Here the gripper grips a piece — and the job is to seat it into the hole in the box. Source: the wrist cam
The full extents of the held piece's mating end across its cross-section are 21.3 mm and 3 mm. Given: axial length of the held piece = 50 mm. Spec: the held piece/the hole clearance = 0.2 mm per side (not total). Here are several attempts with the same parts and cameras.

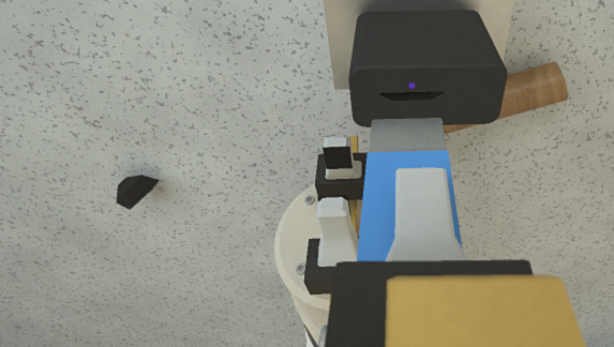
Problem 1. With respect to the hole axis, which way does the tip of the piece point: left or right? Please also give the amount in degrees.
right, 2°
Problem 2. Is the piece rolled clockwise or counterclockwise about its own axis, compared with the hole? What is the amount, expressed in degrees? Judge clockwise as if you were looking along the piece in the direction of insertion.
counterclockwise, 1°
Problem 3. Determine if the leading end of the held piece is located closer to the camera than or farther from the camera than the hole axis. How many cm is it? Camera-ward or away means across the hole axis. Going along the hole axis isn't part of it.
0.0 cm
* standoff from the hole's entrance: 1.4 cm

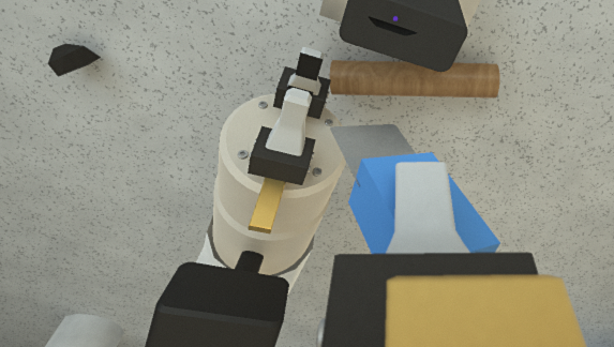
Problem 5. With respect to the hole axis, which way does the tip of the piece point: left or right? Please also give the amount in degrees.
left, 26°
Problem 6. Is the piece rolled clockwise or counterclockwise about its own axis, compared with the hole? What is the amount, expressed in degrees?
counterclockwise, 2°
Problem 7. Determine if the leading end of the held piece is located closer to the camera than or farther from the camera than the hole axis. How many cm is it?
farther, 0.4 cm
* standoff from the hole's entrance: 6.1 cm

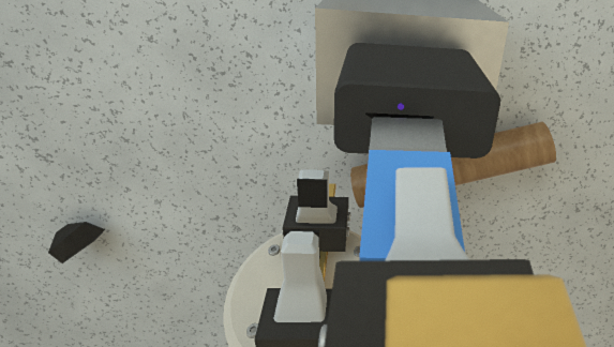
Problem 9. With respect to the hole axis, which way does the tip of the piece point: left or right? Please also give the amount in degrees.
right, 3°
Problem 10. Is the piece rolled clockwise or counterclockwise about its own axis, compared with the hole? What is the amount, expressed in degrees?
counterclockwise, 2°
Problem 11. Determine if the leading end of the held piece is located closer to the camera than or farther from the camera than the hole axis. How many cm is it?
closer, 0.1 cm
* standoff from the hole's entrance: 0.4 cm
